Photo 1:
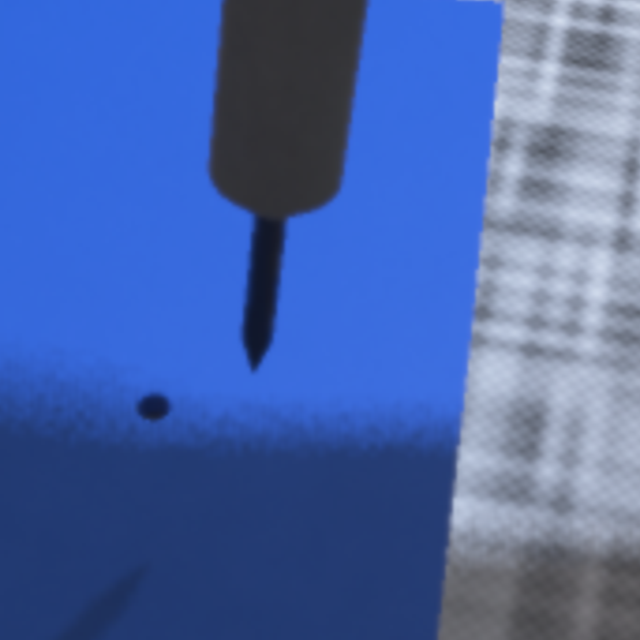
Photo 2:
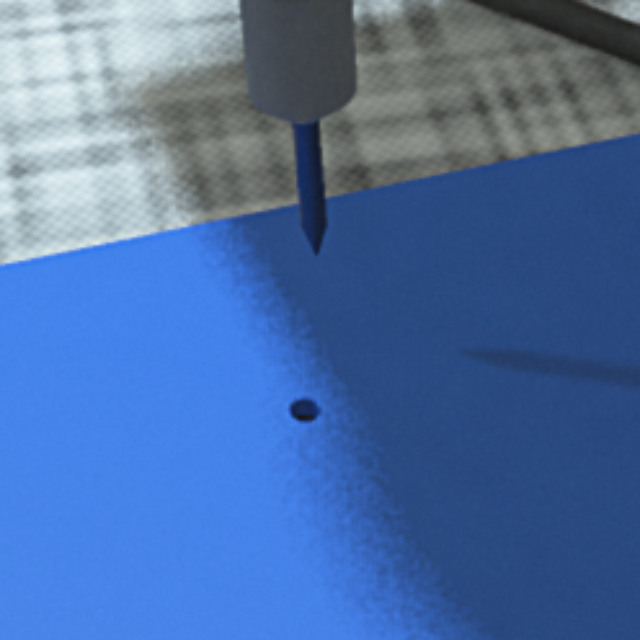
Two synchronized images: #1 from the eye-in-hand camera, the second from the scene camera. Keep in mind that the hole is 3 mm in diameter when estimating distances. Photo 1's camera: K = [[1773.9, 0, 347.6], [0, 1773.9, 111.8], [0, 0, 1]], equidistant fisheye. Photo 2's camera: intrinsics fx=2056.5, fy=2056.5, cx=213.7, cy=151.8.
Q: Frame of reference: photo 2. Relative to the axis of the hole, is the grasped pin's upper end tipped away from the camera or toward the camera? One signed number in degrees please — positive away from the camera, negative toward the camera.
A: 3
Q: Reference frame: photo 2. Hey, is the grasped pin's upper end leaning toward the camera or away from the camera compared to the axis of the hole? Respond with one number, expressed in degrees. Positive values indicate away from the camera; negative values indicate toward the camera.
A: 3
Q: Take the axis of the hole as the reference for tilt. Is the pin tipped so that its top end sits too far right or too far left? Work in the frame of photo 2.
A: left
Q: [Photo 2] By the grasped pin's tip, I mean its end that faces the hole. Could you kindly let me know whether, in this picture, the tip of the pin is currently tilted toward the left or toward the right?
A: The tip is tilted toward the right.
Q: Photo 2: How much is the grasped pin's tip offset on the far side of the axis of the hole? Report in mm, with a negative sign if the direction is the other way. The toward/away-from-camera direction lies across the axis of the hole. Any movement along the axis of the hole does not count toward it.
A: 11
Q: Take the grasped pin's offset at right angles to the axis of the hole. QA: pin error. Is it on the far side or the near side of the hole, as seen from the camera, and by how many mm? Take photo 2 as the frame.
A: Far side, 11 mm
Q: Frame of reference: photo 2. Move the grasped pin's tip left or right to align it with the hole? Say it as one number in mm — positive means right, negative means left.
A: -1
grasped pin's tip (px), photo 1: (253, 371)
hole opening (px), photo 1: (153, 406)
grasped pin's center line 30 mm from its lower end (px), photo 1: (285, 88)
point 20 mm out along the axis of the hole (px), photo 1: (141, 253)
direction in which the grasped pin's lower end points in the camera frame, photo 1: [-0.11, 0.79, 0.60]
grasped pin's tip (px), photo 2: (316, 253)
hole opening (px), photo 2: (305, 409)
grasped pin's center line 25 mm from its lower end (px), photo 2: (300, 60)
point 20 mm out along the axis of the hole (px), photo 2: (310, 275)
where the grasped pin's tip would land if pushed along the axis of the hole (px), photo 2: (313, 328)
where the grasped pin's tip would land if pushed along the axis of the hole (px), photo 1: (255, 454)
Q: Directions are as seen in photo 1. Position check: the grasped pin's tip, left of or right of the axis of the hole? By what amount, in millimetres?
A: right, 9 mm
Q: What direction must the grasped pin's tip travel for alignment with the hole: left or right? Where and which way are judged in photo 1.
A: left
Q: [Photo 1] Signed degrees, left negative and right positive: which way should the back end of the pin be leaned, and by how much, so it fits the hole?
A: -5°
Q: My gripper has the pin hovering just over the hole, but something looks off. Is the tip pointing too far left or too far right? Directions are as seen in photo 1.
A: Too far left.
